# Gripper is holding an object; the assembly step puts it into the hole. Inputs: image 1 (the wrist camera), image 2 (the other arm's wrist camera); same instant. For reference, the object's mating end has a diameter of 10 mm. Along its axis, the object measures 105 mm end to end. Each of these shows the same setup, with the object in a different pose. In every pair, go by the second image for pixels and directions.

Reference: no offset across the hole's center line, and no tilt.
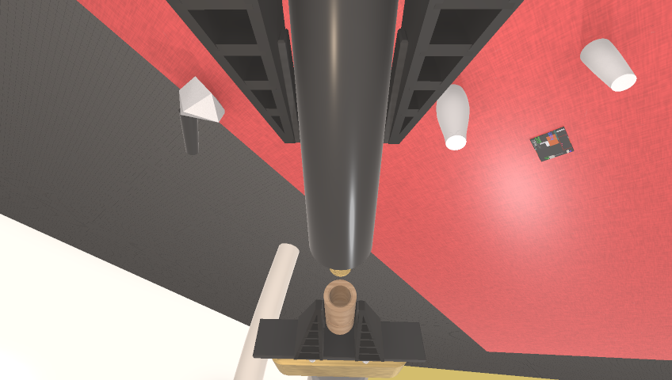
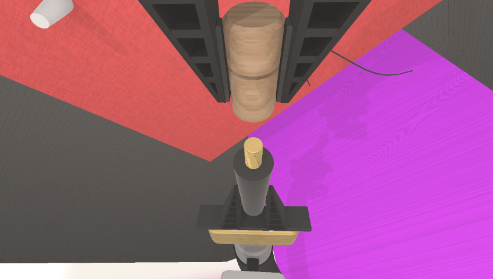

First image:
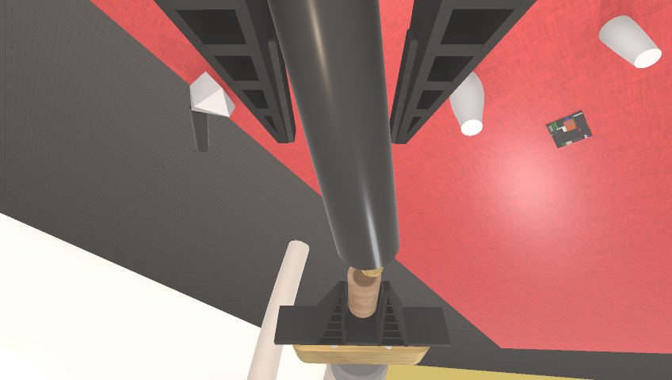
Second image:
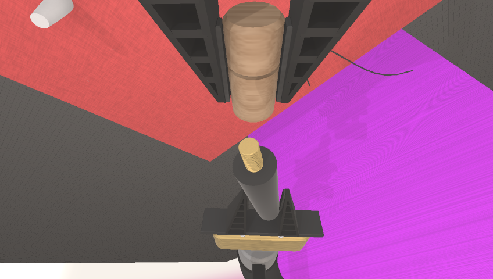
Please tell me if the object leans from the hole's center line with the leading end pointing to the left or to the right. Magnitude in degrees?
left, 8.5 deg
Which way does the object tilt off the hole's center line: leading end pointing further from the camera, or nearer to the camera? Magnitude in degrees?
nearer, 0.1 deg
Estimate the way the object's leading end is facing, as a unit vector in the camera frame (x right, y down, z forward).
[-0.17, -0.55, -0.81]

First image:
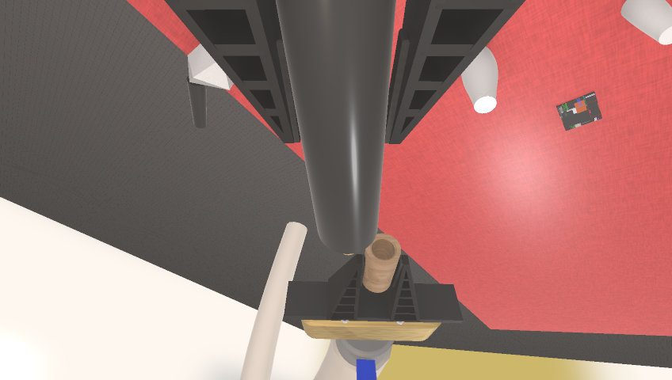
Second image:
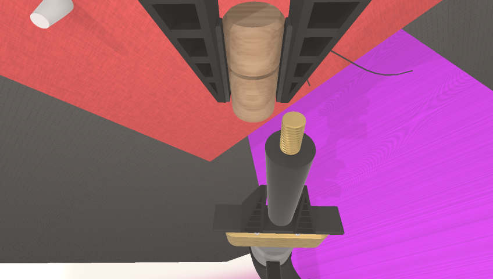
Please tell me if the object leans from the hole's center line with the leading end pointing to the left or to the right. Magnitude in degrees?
left, 3.6 deg
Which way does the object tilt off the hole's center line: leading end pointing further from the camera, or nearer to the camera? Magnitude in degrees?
further, 5.7 deg
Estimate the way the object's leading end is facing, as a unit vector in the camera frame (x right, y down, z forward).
[-0.07, -0.65, -0.76]
